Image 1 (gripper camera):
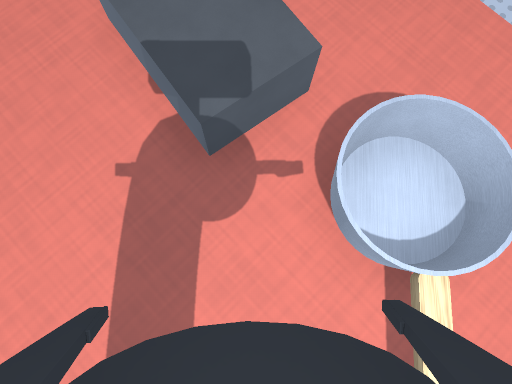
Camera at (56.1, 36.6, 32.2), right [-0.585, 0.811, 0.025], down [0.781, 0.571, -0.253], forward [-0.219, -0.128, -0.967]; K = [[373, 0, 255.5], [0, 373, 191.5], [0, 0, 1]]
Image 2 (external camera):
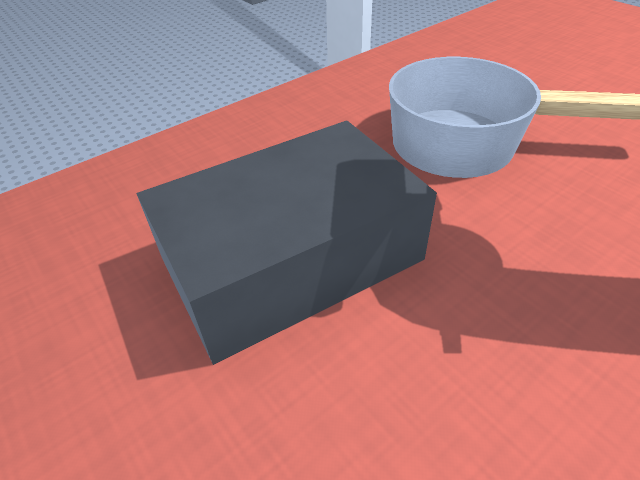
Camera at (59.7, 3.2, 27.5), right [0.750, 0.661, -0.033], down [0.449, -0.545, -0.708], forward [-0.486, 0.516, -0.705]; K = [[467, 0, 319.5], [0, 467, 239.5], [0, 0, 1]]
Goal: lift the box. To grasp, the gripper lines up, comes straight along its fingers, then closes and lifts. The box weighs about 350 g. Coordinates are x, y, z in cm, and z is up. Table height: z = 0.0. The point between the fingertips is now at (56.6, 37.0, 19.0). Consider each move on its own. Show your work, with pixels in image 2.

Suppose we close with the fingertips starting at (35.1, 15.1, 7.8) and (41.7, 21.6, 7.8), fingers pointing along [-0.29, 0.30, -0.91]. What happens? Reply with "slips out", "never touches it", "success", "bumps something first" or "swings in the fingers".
Open fingertips: (175, 188) and (309, 181)
Their height above the table: 7.8 cm
Way in: clear.
Between the pads: nothing. They close 0.9 cm short of it.
Answer: never touches it

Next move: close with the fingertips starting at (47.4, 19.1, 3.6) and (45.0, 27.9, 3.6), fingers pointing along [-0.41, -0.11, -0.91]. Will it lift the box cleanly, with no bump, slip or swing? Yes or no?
Open fingertips: (350, 281) and (398, 200)
Their height above the table: 3.6 cm
Way in: a finger hits the box at (403, 189).
Answer: No
